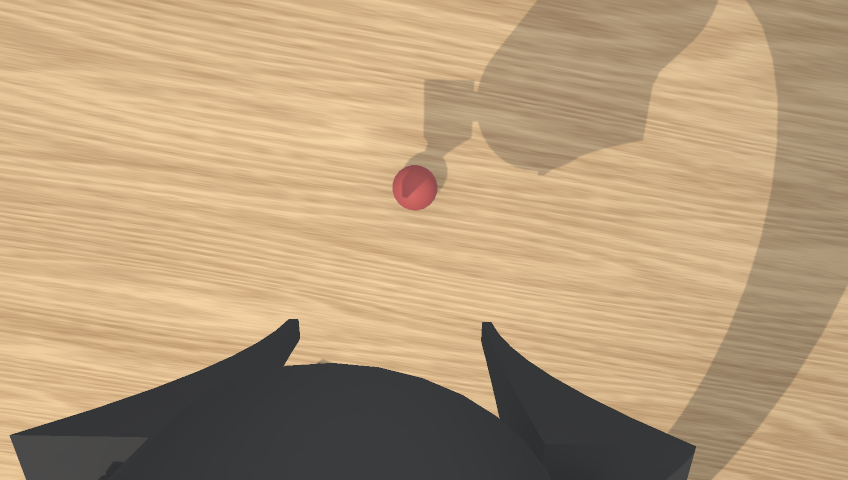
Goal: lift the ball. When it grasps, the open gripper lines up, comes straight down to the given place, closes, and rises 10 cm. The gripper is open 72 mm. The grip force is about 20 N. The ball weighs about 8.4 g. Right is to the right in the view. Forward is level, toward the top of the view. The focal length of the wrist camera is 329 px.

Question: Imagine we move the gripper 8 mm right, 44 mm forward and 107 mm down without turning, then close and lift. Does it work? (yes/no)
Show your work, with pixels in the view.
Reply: Open fingertips: (363, 188) and (470, 190)
Their height above the table: 13 mm
Way in: clear.
The fingers overlap it by 17 mm from their tips.
Width at the pads: 29 mm
Once gripped, the pads press on it head-on.
Weight: about 8.4 g
Center of mass: (414, 187), 1 mm horizontally from the middle of where it's gripped
The pads can hold that.
Answer: yes

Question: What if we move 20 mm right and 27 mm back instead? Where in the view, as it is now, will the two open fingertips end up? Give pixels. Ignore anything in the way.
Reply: (353, 386) and (526, 389)

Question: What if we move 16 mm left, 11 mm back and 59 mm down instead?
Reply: (310, 293) and (435, 295)

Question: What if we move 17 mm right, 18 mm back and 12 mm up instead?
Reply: (337, 387) and (530, 390)

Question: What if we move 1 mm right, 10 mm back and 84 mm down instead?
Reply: (350, 276) and (460, 277)

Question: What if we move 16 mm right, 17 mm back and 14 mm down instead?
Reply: (350, 346) and (510, 348)

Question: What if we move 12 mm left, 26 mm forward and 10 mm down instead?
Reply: (273, 256) and (451, 259)

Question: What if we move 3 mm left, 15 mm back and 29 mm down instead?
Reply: (318, 325) and (465, 327)
